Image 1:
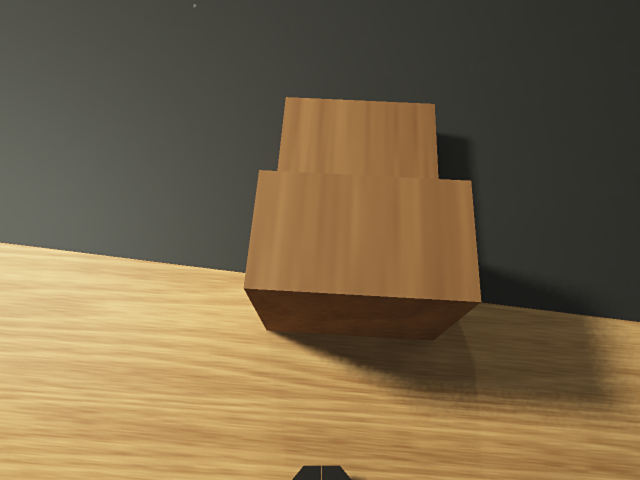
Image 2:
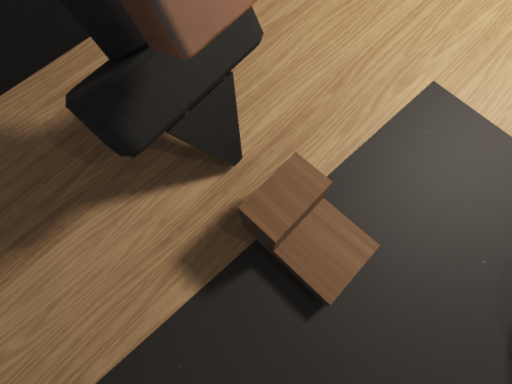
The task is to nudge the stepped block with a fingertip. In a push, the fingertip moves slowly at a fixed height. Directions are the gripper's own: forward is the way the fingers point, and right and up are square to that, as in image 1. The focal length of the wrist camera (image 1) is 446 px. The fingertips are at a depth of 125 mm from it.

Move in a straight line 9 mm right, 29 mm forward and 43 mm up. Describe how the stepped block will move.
It slides along with almost no turn.
